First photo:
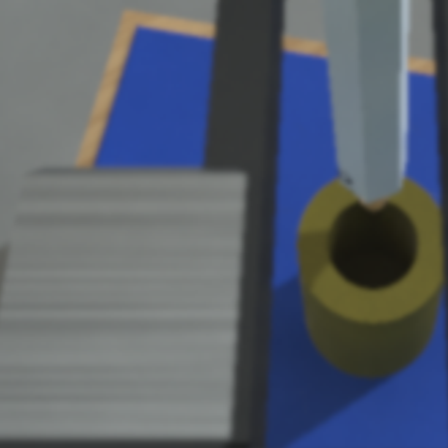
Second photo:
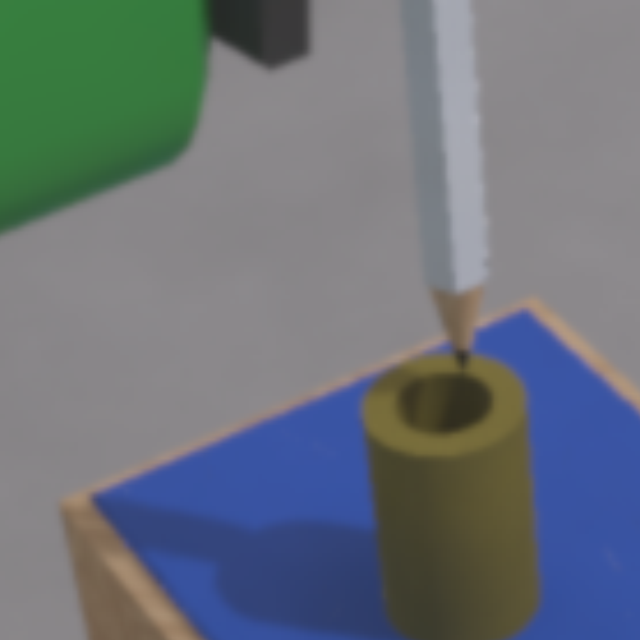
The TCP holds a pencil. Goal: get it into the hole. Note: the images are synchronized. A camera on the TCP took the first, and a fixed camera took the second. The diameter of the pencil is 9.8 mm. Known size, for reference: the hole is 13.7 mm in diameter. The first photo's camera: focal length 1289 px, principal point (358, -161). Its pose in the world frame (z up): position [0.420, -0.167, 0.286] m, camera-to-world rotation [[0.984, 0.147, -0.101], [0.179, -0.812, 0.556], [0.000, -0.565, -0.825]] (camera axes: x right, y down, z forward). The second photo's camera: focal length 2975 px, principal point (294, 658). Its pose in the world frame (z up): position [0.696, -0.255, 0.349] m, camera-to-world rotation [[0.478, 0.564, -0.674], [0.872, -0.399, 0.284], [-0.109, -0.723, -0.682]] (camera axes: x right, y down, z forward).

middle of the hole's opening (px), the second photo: (443, 402)
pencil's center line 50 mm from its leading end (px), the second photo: (438, 43)

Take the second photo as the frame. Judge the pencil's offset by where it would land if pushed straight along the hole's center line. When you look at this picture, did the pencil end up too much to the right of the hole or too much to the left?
right

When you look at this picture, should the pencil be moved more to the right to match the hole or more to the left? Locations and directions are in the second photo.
left
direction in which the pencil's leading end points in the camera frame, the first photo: [0.02, 0.59, 0.81]
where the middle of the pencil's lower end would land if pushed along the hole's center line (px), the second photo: (465, 391)

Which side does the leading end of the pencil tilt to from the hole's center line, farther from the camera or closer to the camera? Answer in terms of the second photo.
closer
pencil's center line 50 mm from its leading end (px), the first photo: (368, 55)
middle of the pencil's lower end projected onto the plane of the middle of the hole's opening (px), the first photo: (374, 218)
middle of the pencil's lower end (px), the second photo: (463, 368)
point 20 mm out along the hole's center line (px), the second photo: (432, 284)
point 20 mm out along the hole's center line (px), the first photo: (374, 198)

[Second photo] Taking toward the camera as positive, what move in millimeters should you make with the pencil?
2 mm
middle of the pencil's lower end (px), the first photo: (374, 209)
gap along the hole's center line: 4 mm
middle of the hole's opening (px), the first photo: (372, 243)
